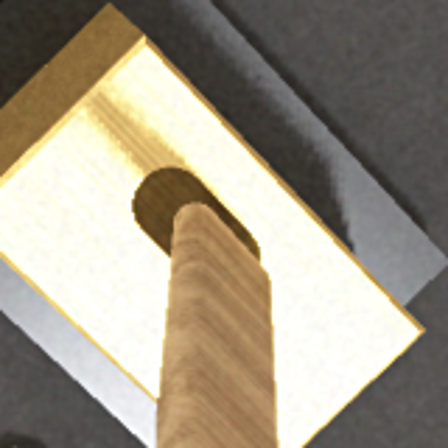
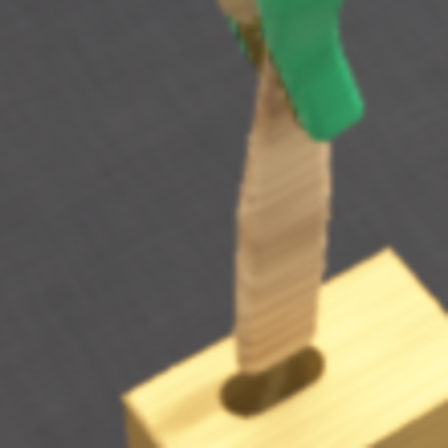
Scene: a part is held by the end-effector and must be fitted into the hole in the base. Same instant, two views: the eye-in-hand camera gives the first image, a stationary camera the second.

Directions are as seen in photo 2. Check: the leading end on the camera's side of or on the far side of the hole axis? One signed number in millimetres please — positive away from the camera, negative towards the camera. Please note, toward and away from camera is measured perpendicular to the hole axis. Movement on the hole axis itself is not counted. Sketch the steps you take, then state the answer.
Photo 2: leading end at x=275, y=352, hole at x=272, y=379
Photo 1: leading end at x=223, y=242, hole at x=197, y=232
Let g be the gap along the axis, d the offset away from photo 2's camera, and s the offset to the right in photo 2
s ≈ 1.0 mm
In photo 2 it looks 4.7 mm out along the axis: 0.59 g + 0.81 d = 4.7
In photo 1 it looks 2.1 mm across the axis (right is positive): 0.94 d - 0.34 s = 2.1
Solving: g = 4.4 mm, d = 2.6 mm
So: 2.6
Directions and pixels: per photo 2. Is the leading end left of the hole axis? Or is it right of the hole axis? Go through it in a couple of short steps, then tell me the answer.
Leading end at x=275, y=352, hole at x=272, y=379
Gap along the axis ≈ 4.5 mm
Pushed straight in, it lands at x=277, y=367
Its miss has a component of 5.2 px right
Scale that way ≈ 5.43 px/mm
Offset = 5.2 / 5.43 = 1.0 mm
So: Right
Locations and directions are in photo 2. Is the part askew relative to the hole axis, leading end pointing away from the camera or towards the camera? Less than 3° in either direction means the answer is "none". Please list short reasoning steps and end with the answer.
Leading end at x=275, y=352
50 mm back along its center line: x=282, y=229
If it were straight, that would be at x=260, y=175
The difference has a component of 51.0 px towards the camera
At about 4.57 px/mm, that's 51.0 / 4.57 = 11.2 mm
Its back end leans asin(11.2 / 50) = 13° that way, so its leading end points away from the camera
So: Away
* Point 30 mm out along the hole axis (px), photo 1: x=242, y=294
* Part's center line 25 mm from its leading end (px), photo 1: x=221, y=317
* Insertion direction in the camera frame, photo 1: [-0.18, -0.31, 0.93]
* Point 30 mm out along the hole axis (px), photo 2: x=263, y=277
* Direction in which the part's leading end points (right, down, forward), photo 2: [-0.06, 0.61, 0.79]
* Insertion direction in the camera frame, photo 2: [0.02, 0.77, 0.64]
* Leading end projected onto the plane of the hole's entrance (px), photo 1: x=216, y=233
